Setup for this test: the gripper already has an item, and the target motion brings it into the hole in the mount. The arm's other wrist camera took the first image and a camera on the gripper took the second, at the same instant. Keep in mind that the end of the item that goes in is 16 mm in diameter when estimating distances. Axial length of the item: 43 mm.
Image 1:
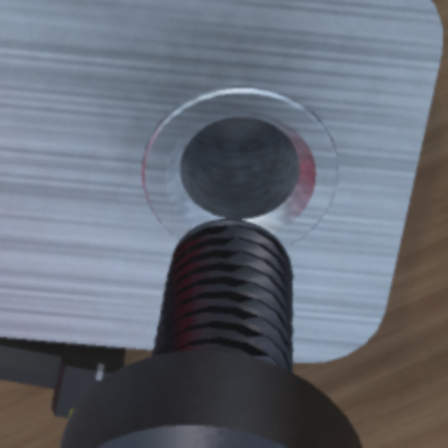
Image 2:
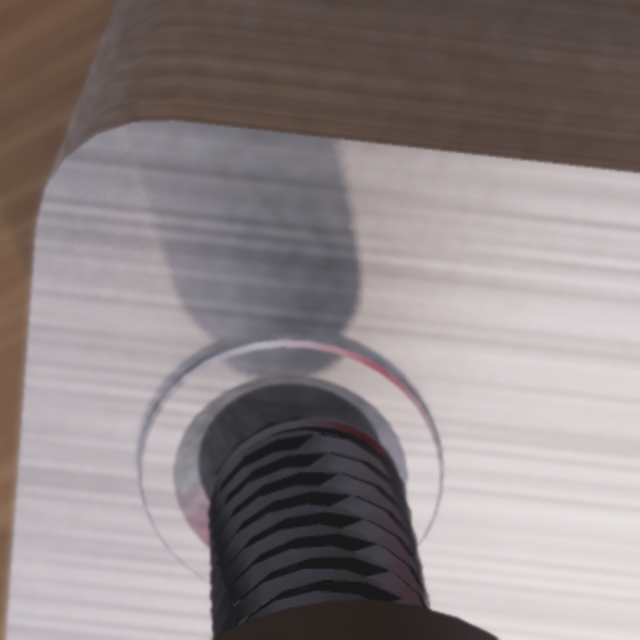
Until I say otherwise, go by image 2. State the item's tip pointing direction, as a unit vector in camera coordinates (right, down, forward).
[-0.07, -0.31, 0.95]

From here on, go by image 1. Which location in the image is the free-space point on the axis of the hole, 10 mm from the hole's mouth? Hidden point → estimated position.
(243, 220)

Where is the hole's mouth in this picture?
(240, 177)

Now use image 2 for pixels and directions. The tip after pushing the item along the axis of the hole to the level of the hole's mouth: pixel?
(309, 418)

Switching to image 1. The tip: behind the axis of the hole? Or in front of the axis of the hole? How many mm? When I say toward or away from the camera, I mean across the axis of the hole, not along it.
Behind, 6.0 mm

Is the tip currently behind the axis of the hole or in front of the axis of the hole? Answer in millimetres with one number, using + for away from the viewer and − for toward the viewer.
6.0

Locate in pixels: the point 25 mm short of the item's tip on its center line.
(217, 414)

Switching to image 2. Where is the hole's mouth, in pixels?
(290, 478)

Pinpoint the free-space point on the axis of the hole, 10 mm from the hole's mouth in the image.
(287, 549)

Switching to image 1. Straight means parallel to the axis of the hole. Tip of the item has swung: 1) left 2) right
2

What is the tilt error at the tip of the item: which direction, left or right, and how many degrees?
Right, 5°

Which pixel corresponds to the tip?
(231, 267)

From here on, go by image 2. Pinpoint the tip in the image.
(306, 496)

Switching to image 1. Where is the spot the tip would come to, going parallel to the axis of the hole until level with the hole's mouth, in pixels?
(228, 215)

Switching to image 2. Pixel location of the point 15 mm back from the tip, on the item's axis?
(321, 619)
